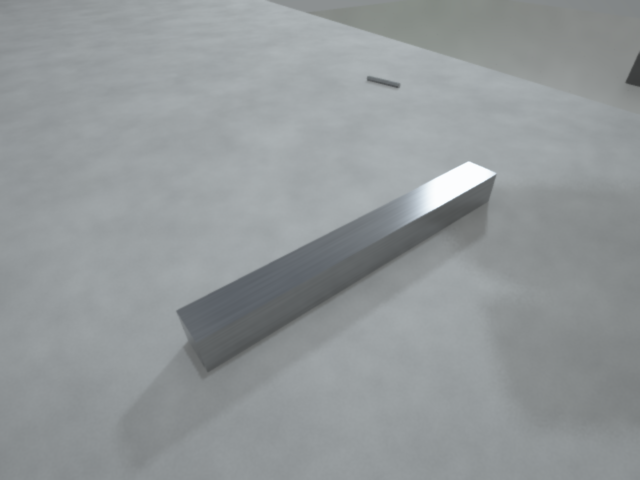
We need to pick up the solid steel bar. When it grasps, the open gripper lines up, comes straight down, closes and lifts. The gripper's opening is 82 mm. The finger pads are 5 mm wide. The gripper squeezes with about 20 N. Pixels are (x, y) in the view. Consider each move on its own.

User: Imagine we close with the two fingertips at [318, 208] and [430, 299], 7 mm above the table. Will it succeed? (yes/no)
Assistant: yes

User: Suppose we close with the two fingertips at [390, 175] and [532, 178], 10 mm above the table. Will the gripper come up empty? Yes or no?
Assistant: Yes

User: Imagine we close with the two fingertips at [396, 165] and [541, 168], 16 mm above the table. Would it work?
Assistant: No.

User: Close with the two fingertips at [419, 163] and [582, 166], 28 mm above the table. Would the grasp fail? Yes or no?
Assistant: Yes

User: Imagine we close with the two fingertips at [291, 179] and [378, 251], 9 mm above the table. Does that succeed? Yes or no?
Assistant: No

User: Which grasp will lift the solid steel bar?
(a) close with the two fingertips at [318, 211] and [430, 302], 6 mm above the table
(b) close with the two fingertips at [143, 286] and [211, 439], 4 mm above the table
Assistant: (a)

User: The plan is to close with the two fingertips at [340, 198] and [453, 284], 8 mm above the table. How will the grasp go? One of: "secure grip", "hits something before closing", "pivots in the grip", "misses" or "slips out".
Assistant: secure grip

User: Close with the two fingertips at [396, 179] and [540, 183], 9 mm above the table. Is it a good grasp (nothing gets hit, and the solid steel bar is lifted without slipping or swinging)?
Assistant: No

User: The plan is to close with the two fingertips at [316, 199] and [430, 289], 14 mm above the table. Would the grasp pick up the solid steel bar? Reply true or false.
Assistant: true
